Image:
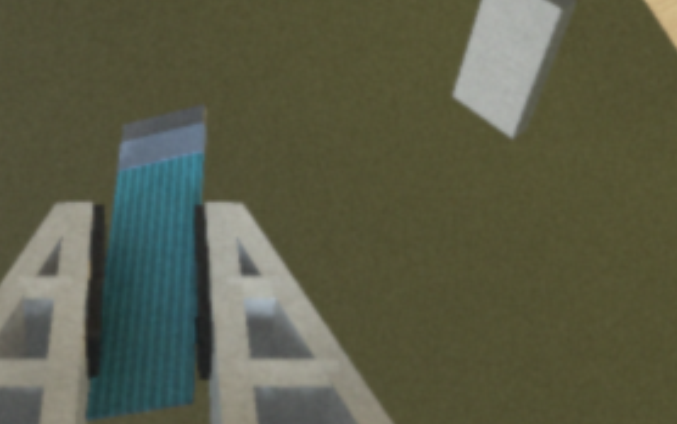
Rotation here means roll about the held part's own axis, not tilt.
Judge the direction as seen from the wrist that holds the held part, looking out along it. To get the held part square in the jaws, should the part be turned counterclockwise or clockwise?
Clockwise
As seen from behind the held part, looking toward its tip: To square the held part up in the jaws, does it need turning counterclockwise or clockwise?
Clockwise
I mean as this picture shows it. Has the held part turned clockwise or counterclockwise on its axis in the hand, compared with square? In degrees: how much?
20 degrees counterclockwise
